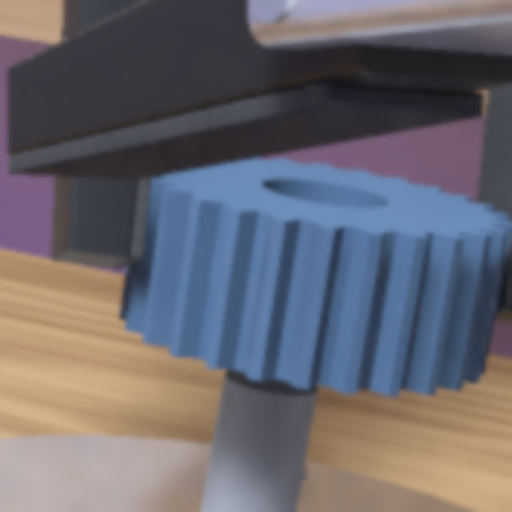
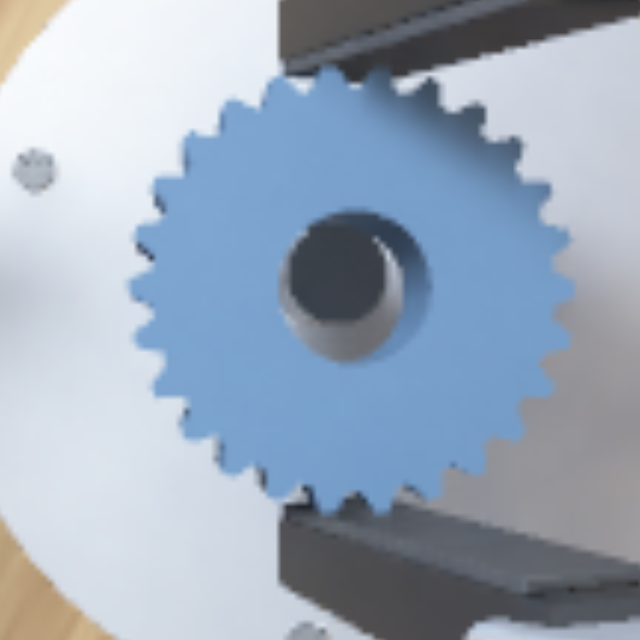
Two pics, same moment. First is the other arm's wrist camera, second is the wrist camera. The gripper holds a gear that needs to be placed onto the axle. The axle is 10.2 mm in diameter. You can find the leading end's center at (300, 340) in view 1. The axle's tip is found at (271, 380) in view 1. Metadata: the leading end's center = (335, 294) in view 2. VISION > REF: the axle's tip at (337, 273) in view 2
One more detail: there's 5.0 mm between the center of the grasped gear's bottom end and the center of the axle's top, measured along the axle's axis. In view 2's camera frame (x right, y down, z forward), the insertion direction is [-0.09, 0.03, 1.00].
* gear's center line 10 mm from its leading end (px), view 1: (315, 249)
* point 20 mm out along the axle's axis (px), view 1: (303, 199)
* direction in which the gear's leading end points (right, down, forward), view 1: [-0.13, 0.96, 0.26]
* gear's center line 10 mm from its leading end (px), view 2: (347, 290)
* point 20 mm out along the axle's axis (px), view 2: (361, 264)
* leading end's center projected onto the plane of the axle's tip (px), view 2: (330, 295)
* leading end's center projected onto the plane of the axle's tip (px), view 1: (292, 384)
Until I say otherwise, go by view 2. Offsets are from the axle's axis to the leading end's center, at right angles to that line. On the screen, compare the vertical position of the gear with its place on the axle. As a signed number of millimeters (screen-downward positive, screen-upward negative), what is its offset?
+2.2 mm
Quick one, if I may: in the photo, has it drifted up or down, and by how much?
Down, 2.2 mm
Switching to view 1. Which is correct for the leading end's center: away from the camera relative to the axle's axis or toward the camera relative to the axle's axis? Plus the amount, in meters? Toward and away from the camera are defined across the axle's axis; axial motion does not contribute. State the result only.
toward, 0.0001 m
